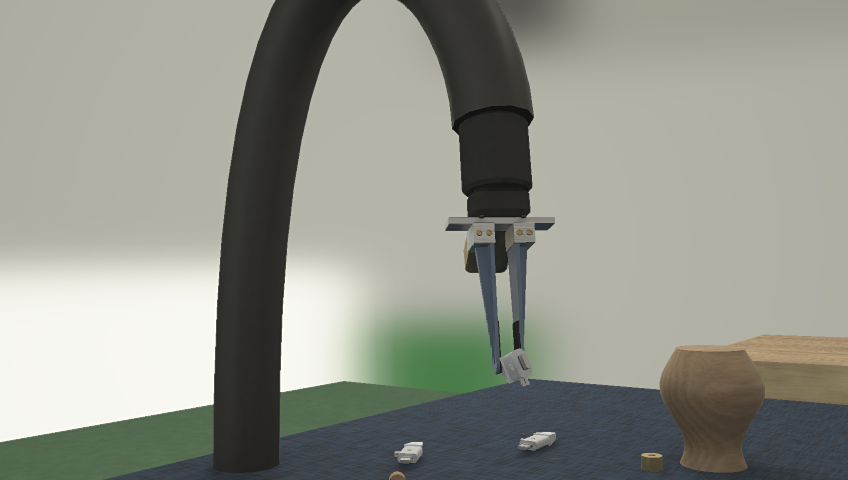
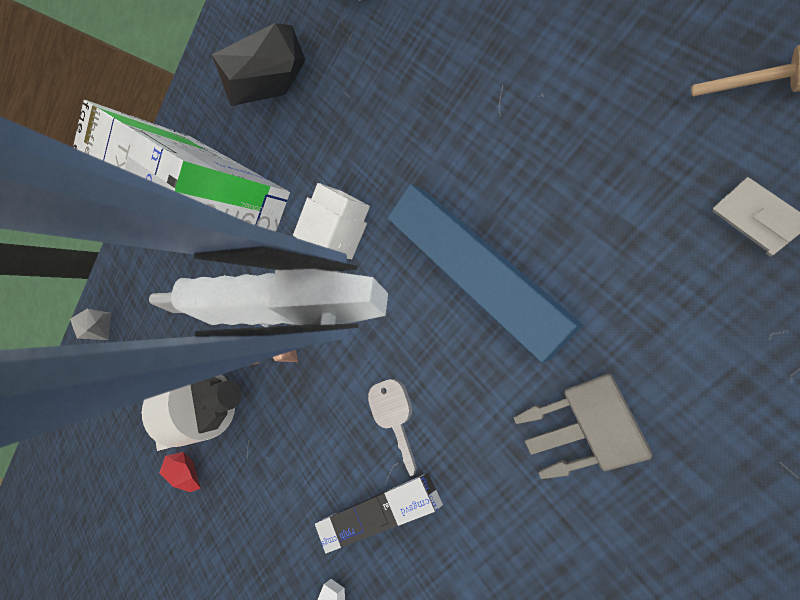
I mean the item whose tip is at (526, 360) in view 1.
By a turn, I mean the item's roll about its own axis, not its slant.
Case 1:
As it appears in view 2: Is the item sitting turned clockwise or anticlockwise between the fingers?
clockwise

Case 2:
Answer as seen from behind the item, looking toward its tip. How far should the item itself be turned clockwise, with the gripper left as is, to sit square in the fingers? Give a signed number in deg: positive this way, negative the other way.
-20

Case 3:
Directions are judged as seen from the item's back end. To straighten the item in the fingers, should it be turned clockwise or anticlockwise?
anticlockwise

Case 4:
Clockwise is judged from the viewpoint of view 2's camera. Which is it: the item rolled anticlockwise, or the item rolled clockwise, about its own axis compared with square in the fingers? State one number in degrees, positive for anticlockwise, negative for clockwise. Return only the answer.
-20
